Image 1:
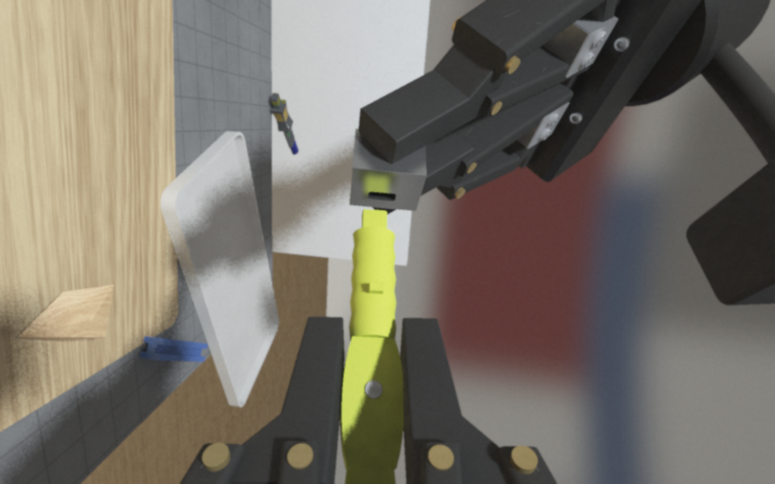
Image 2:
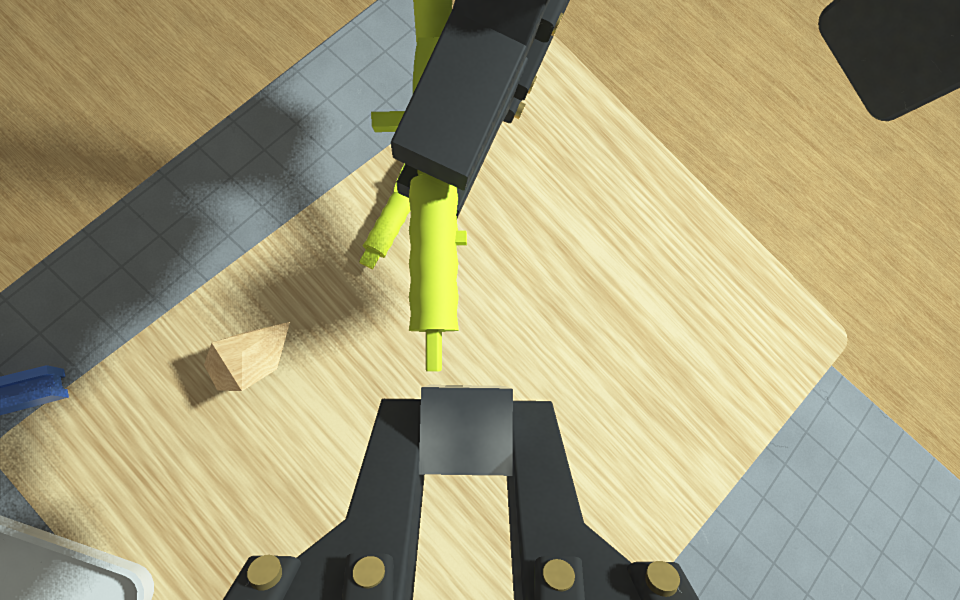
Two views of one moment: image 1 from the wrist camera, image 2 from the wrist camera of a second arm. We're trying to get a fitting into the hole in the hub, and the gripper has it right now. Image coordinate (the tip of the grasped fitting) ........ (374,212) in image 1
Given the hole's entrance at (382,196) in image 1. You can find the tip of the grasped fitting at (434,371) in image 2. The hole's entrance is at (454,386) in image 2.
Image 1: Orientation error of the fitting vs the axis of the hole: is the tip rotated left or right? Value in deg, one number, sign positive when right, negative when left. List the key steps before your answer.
Tip at (374,212)
50 mm back along its center line: (372,374)
If it were straight, that would be at (366,373)
The difference has a component of 5.6 px right
At about 3.98 px/mm, that's 5.6 / 3.98 = 1.4 mm
Its rear end leans asin(1.4 / 50) = 2° that way, so its tip points left
Answer: -2
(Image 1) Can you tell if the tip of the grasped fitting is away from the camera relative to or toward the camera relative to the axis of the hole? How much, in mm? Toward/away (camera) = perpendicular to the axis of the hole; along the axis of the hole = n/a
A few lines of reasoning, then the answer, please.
Image 1: tip at (374,212), hole at (382,196)
Image 2: tip at (434,371), hole at (454,386)
Let g be the gap along the axis, d the offset away from image 1's camera, and s the offset to the right in image 1
s ≈ -2.1 mm
In image 1 it looks 5.0 mm out along the axis: 0.78 g + 0.63 d + 0.01 s = 5.0
In image 2 it looks -4.4 mm across the axis (right is positive): -1.0 d + 0.05 s = -4.4
Solving: g = 3.0 mm, d = 4.3 mm
Answer: Away, 4.3 mm
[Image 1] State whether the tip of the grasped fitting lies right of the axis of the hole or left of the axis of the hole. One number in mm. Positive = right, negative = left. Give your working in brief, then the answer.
Tip at (374,212), hole at (382,196)
Gap along the axis ≈ 3.0 mm
Pushed straight in, it lands at (374,204)
Its miss has a component of 6.8 px left
Scale that way ≈ 3.23 px/mm
Offset = 6.8 / 3.23 = 2.1 mm
Answer: -2.1
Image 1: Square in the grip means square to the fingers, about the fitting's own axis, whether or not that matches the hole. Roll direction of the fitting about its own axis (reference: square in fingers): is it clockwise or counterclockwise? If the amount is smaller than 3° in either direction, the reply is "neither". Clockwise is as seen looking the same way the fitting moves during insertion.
Clockwise
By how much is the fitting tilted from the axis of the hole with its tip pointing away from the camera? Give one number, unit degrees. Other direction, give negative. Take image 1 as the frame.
-2
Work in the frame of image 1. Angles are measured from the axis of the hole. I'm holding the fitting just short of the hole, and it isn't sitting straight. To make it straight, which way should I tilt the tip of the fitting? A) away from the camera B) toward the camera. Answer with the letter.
A
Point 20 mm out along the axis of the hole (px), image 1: (379,252)
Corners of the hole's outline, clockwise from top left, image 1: (369,191), (395,194), (394,200), (368,198)
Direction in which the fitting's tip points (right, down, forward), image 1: [0.01, -0.86, 0.51]
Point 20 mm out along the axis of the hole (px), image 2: (456,291)
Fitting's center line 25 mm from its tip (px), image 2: (433,255)
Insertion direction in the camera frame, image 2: [-0.02, 0.99, -0.12]
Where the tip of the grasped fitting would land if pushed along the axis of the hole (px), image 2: (433,385)
